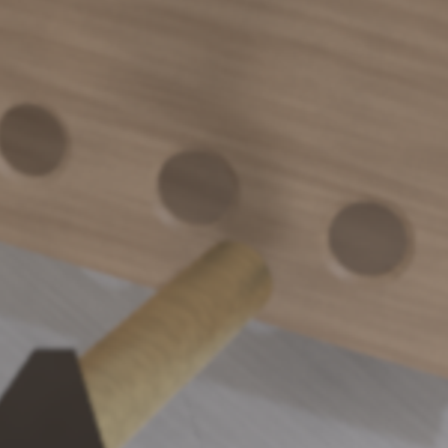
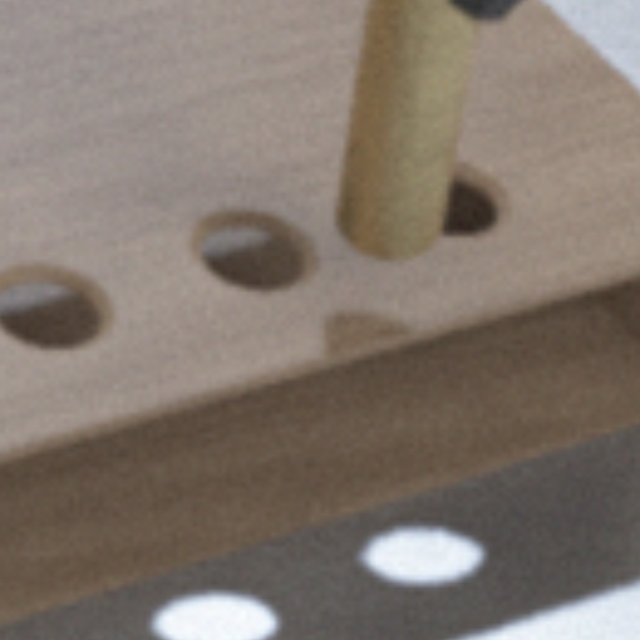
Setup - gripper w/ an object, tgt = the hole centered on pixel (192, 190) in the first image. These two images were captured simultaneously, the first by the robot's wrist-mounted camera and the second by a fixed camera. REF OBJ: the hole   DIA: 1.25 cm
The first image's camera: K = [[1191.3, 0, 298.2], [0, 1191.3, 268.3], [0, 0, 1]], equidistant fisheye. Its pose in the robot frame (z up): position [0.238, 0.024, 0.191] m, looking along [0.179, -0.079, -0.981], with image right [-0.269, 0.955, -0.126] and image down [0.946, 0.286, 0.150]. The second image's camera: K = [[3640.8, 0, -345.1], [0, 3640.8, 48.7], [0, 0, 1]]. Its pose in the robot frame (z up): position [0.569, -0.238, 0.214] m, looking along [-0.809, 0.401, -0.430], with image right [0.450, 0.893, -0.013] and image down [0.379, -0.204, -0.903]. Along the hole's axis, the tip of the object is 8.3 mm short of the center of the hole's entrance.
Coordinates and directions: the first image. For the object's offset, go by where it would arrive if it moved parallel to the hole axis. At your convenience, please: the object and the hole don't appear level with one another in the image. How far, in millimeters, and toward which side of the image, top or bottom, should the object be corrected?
Toward the top, 10.8 mm
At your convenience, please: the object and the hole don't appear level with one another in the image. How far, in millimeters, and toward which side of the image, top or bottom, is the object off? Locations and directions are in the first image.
Toward the bottom, 10.8 mm
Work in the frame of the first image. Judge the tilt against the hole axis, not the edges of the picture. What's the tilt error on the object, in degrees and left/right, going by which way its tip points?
13° right
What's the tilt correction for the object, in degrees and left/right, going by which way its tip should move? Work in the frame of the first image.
13° left
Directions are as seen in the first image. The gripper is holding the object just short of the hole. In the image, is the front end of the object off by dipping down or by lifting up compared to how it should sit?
up
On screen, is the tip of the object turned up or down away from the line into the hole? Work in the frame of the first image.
up
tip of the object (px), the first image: (236, 277)
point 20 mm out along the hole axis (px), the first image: (155, 233)
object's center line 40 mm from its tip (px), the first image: (94, 406)
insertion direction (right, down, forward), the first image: [0.18, -0.36, 0.91]
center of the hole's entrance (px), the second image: (254, 250)
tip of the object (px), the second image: (388, 219)
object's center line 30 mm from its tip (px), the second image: (417, 48)
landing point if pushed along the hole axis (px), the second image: (373, 273)
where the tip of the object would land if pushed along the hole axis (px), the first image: (248, 258)
